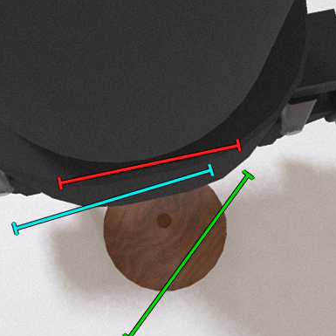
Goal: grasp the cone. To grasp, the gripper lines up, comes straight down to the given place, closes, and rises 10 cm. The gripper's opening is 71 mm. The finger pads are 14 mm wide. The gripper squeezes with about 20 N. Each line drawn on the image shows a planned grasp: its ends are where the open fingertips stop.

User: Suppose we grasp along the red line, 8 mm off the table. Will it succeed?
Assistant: No
